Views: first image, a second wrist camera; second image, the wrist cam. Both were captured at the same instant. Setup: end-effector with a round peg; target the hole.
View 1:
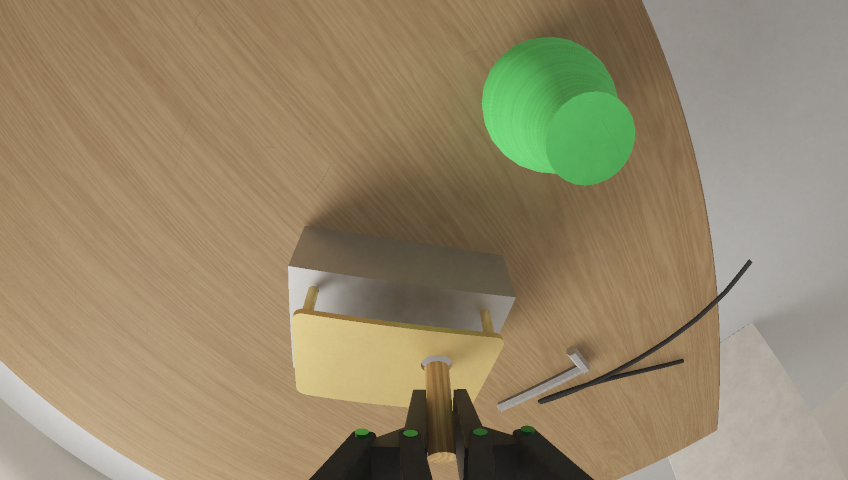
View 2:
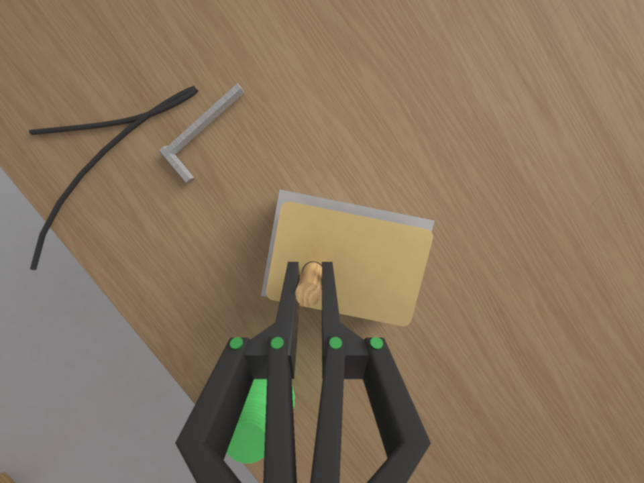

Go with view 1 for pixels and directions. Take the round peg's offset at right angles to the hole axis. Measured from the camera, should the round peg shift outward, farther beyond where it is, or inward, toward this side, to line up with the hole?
Inward
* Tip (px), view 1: (436, 368)
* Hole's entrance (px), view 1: (436, 364)
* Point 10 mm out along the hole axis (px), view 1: (437, 382)
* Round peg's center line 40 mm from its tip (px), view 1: (441, 446)
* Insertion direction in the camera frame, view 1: [-0.03, -0.56, 0.83]
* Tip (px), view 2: (313, 271)
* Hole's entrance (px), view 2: (313, 272)
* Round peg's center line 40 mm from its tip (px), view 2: (308, 291)
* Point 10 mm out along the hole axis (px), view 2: (312, 276)
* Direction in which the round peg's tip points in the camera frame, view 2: [0.03, -0.14, 0.99]
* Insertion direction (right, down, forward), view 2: [0.03, -0.14, 0.99]
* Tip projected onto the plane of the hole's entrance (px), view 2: (313, 271)
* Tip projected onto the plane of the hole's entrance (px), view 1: (436, 366)
